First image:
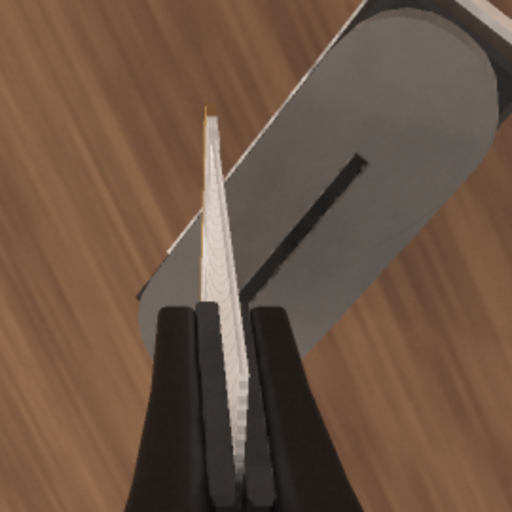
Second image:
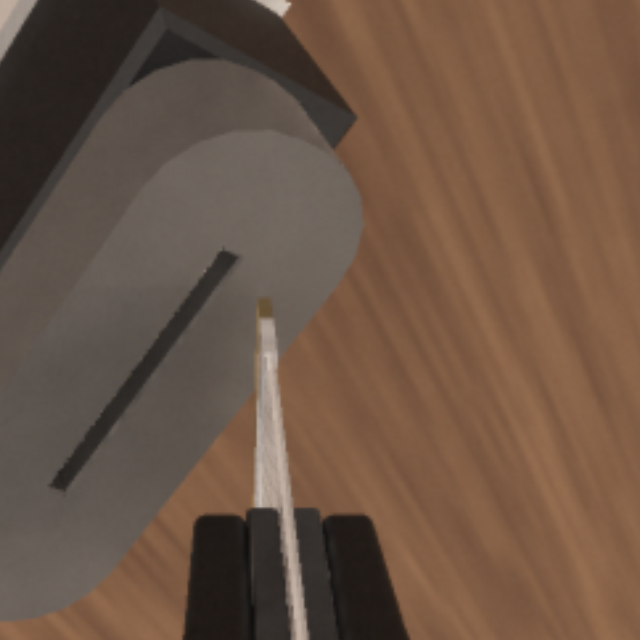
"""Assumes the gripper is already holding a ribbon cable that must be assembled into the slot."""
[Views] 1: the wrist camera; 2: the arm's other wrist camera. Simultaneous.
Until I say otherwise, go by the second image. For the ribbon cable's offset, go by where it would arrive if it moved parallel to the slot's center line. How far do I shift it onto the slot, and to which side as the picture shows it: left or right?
6.9 mm to the left

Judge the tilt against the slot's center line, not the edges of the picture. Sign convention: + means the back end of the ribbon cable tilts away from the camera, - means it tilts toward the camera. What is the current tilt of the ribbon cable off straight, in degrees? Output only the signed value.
-17

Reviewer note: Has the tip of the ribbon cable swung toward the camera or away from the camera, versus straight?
The tip has swung 17° away from the camera.

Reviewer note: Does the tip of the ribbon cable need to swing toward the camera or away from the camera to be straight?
The tip needs to swing 17° toward the camera.

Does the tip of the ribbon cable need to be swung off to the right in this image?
No.

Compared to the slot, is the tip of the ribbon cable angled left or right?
Right.

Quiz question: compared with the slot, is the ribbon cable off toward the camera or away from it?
Away from it

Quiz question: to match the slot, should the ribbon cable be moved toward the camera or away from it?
Toward it

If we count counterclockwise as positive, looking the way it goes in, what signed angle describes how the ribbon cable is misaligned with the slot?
34°

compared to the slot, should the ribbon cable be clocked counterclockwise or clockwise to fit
clockwise

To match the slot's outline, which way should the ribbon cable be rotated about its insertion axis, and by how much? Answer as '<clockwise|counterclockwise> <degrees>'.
clockwise 34
